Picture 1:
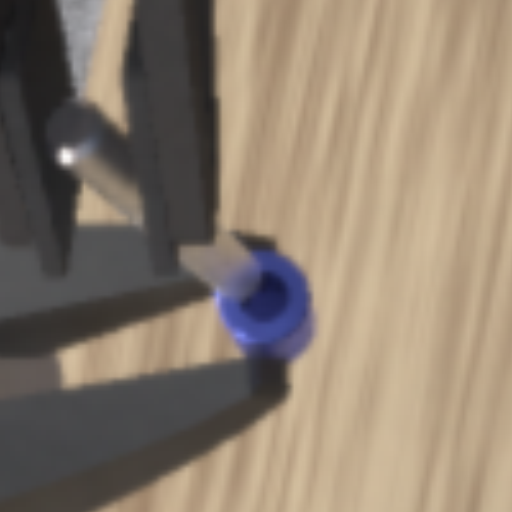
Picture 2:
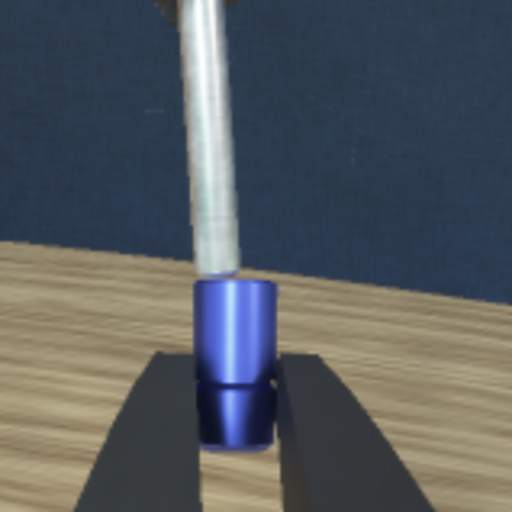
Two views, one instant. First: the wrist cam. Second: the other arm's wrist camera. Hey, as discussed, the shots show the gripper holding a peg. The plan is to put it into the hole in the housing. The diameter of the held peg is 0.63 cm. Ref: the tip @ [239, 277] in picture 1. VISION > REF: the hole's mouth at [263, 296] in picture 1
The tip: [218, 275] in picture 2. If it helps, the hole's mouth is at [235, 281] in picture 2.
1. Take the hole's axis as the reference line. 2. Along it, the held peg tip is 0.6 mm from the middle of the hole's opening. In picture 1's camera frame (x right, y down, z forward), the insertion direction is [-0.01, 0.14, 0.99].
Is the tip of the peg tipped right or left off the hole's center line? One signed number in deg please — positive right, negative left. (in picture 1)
11
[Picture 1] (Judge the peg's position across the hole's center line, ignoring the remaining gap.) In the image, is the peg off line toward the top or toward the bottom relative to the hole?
Toward the top
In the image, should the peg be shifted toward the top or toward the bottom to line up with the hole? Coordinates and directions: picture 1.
Toward the bottom
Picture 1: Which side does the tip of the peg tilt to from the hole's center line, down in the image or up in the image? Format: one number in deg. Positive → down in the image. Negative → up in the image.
3
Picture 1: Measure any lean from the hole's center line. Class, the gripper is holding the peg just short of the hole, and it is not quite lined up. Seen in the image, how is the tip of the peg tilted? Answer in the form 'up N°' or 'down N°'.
down 3°
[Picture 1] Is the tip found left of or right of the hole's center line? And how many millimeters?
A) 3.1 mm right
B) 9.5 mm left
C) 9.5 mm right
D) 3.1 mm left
D
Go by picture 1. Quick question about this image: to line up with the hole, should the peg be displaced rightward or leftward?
It should be displaced rightward.
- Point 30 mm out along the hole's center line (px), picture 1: [246, 246]
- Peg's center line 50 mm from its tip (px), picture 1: [96, 150]
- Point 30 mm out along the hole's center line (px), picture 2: [235, 76]
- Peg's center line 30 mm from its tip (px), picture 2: [204, 60]
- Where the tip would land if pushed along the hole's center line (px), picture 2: [218, 280]
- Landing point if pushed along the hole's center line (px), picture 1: [239, 278]
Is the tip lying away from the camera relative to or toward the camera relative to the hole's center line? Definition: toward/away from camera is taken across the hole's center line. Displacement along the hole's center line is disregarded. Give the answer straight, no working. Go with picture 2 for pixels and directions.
Toward
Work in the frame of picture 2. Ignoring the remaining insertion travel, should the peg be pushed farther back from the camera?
Yes.
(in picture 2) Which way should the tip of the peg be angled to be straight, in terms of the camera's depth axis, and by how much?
Toward the camera, 11°
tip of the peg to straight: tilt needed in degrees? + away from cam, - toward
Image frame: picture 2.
-11°
